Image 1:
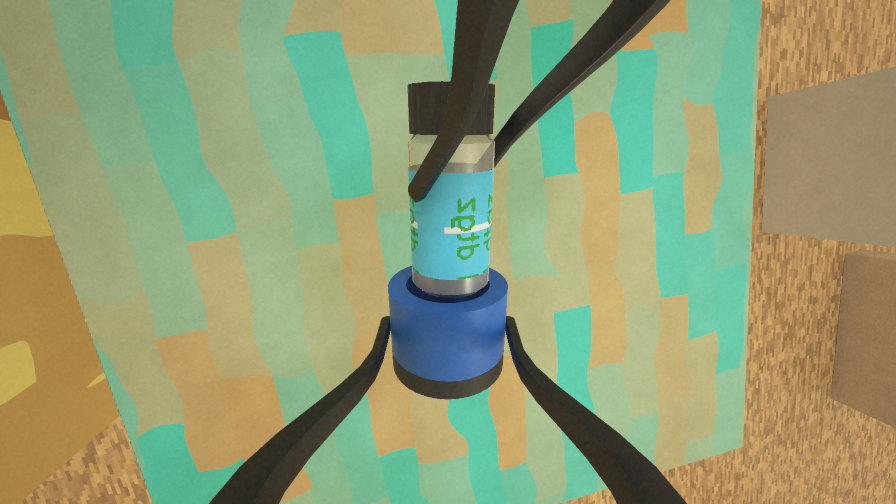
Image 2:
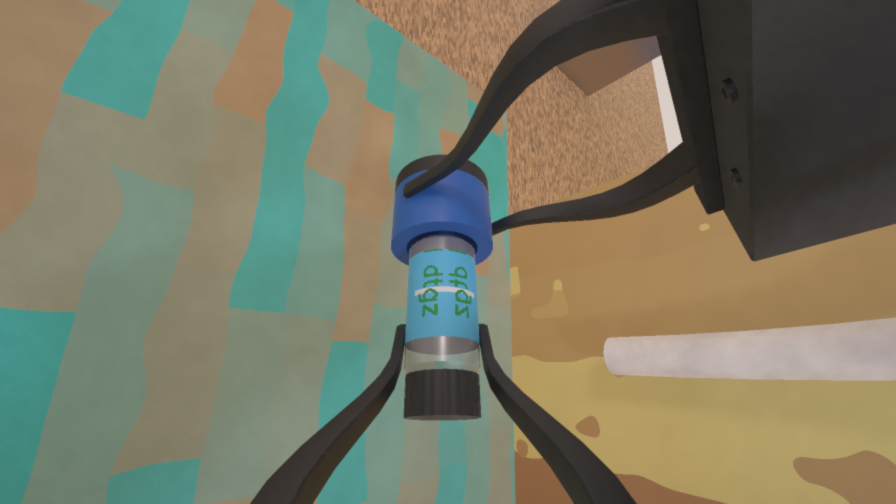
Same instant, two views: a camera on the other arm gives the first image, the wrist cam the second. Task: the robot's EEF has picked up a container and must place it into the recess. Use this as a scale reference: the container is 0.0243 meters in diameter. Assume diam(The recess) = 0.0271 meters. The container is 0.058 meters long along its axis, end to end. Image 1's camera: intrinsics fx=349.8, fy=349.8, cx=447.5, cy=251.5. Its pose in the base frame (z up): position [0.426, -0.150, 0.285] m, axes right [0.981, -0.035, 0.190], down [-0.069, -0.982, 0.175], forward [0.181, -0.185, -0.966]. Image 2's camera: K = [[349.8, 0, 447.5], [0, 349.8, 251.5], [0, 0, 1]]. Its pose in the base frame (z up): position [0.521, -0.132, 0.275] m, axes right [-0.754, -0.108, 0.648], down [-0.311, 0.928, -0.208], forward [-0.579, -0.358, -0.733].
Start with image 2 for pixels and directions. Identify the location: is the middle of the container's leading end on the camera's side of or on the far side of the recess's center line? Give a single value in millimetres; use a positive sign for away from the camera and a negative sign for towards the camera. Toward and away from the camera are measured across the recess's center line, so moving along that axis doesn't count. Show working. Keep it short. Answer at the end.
Image 2: leading end at (442, 248), recess at (442, 249)
Image 1: leading end at (450, 283), recess at (448, 282)
Let g be the gap along the axis, d the offset away from image 2's camera, and s the offset to the right in image 2
s ≈ 0.0 mm
In image 2 it looks -0.3 mm out along the axis: 0.87 g + 0.49 d = -0.3
In image 1 it looks 0.8 mm across the axis (right is positive): -0.78 d - 0.62 s = 0.8
Solving: g = 0.2 mm, d = -1.0 mm
=> -1.0

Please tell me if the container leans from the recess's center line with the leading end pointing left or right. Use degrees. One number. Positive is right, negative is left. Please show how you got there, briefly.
Leading end at (442, 248)
50 mm back along its center line: (442, 390)
If it were straight, that would be at (442, 390)
The difference has a component of 0.2 px left
At about 3.25 px/mm, that's 0.2 / 3.25 = 0.1 mm
Its tail end leans asin(0.1 / 50) = 0° that way
=> 0

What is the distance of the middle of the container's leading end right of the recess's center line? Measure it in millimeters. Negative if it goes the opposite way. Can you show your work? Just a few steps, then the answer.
Leading end at (442, 248), recess at (442, 249)
Gap along the axis ≈ 0.2 mm
Pushed straight in, it lands at (442, 248)
Its miss has a component of 0.0 px right
Scale that way ≈ 2.65 px/mm
Offset = 0.0 / 2.65 = 0.0 mm
=> 0.0

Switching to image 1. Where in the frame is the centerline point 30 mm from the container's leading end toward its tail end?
(450, 190)

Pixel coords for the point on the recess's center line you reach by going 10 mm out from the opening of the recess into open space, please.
(448, 253)

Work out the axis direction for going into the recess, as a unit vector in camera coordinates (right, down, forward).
[0.00, 0.93, 0.36]

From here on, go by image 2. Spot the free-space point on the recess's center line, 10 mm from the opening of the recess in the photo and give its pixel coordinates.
(442, 273)

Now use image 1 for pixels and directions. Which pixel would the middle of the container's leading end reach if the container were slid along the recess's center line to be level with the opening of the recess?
(450, 283)
